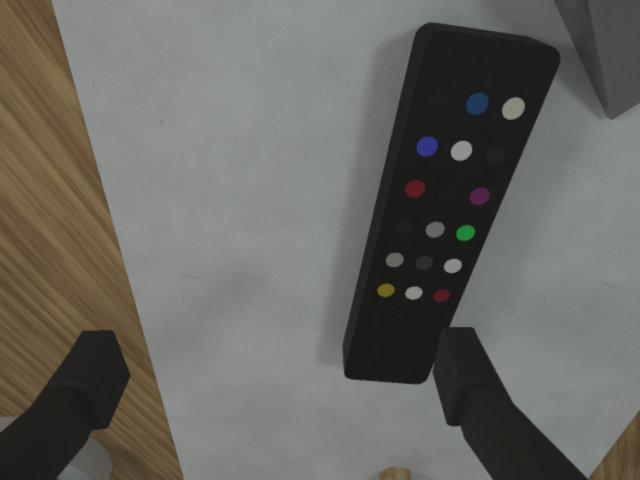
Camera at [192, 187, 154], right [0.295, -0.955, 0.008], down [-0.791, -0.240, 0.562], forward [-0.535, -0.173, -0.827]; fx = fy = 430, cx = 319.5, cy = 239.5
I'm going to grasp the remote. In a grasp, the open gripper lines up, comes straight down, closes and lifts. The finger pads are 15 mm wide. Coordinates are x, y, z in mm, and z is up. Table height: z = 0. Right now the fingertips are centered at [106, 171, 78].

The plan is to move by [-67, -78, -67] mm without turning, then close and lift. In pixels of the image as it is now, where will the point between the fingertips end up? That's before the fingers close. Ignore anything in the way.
[408, 365]

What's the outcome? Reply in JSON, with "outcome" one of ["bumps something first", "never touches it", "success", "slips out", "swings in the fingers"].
{"outcome": "success"}
